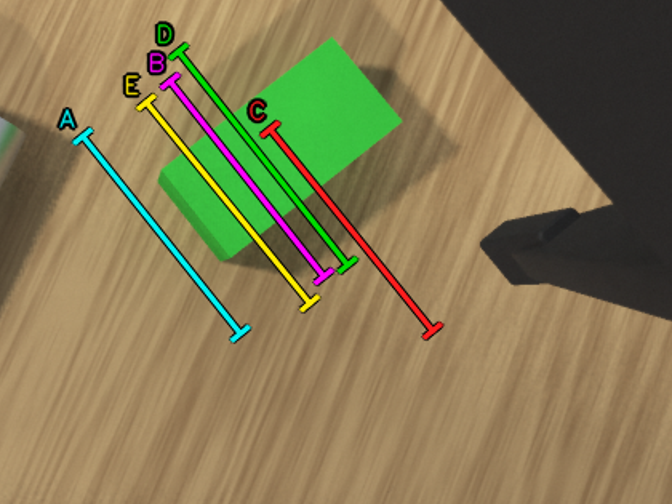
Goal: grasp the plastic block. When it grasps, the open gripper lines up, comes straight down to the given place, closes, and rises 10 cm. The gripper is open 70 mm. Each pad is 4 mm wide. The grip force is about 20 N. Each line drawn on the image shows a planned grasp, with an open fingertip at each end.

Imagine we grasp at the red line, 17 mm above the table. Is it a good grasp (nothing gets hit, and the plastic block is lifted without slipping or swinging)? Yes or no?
No
